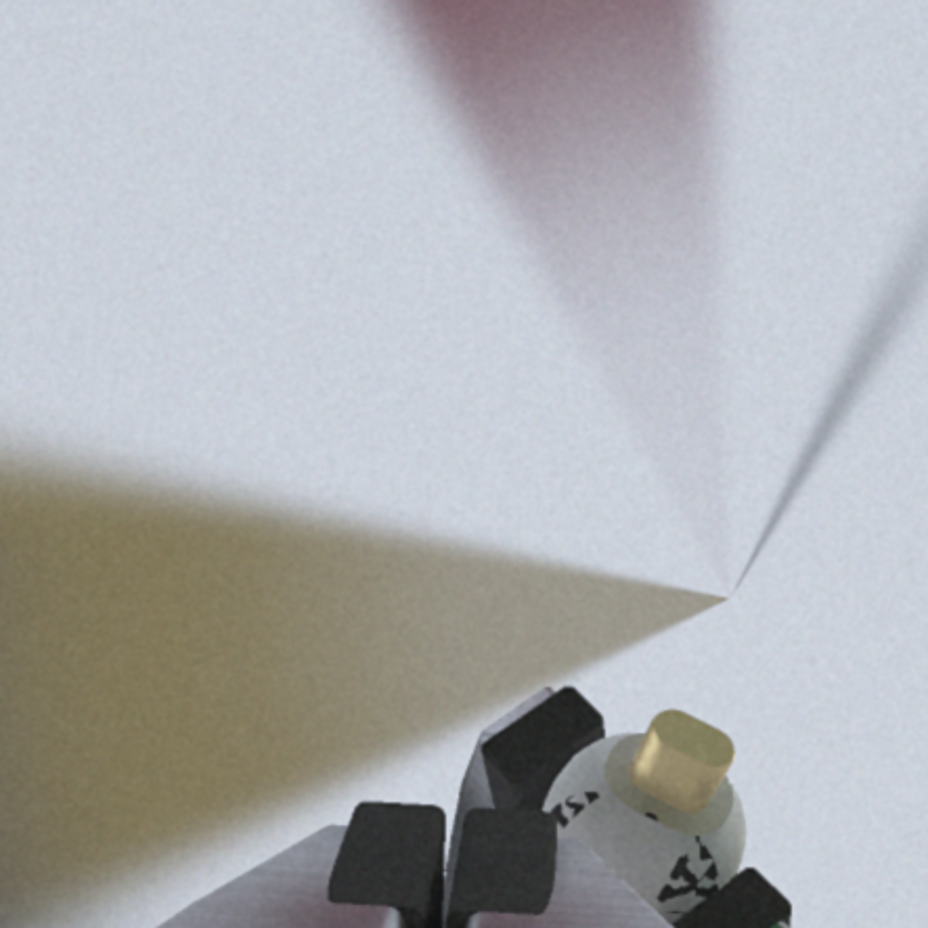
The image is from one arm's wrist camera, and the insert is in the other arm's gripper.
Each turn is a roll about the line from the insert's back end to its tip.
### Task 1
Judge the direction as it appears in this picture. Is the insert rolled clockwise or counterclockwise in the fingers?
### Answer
counterclockwise
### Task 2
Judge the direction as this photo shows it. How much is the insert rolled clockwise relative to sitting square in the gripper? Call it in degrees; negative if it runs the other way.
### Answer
-29.3
